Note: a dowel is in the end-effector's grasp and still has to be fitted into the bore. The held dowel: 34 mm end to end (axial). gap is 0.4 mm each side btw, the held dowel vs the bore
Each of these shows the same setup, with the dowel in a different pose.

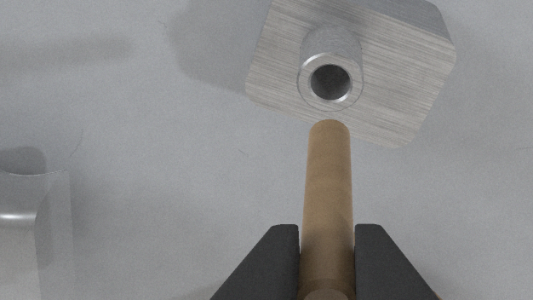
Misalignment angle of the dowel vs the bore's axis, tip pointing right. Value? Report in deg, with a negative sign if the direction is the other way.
0

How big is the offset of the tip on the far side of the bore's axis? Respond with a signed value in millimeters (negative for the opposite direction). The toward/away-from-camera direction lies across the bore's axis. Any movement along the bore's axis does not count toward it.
0.0

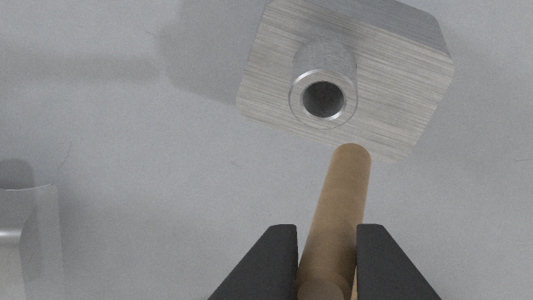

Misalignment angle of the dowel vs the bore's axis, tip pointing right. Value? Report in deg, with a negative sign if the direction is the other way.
7

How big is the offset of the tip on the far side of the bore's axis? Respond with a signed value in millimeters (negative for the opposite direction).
3.6
